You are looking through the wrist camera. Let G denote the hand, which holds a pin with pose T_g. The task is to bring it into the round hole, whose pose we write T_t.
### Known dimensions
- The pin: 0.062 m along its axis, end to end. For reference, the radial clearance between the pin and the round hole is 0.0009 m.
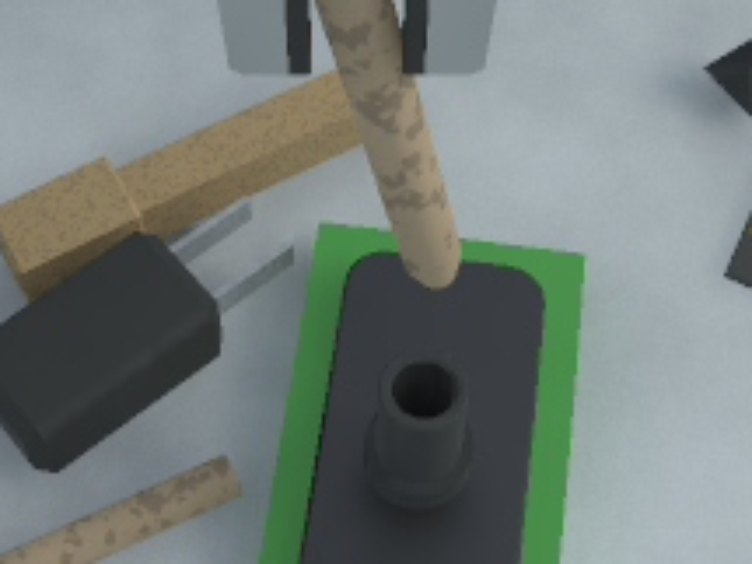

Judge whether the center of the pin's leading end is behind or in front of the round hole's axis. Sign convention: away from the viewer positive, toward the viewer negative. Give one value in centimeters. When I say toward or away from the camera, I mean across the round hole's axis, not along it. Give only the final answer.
0.05

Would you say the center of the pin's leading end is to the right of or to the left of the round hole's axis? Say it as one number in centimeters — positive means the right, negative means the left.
0.06

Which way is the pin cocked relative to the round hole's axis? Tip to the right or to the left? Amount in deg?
11° right

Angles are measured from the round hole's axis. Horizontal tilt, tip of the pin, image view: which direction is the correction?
Left

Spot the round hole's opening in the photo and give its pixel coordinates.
(423, 388)

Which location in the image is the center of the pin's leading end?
(437, 273)

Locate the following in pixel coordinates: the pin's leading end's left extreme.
(420, 274)

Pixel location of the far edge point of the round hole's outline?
(426, 360)

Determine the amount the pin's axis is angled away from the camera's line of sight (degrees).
32

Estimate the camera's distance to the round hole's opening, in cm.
23.3 cm

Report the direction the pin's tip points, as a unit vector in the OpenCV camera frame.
[0.20, 0.45, 0.87]

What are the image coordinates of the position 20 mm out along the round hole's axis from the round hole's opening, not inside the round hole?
(429, 324)

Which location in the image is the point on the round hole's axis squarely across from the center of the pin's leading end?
(433, 276)

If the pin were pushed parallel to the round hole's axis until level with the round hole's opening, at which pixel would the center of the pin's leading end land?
(427, 385)
